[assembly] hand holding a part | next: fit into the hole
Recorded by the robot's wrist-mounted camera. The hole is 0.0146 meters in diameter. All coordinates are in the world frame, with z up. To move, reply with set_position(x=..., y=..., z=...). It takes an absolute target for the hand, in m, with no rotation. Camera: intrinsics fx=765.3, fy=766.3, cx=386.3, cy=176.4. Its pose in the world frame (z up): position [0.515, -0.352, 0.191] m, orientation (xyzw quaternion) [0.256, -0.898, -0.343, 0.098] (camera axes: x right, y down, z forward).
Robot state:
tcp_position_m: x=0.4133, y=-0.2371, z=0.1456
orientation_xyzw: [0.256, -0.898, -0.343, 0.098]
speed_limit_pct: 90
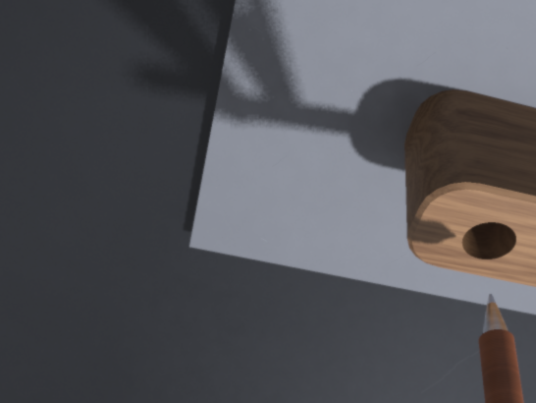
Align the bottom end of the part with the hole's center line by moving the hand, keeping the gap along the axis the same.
set_position(x=0.4115, y=-0.2374, z=0.1456)
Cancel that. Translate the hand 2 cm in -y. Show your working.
Now at x=0.4133, y=-0.2371, z=0.1456
Move by x=0.0000, y=-0.0200, z=0.0000
x: 0.4133 + 0.0000 = 0.4133
y: -0.2371 - 0.0200 = -0.2571
z: 0.1456 + 0.0000 = 0.1456
Answer: set_position(x=0.4133, y=-0.2571, z=0.1456)
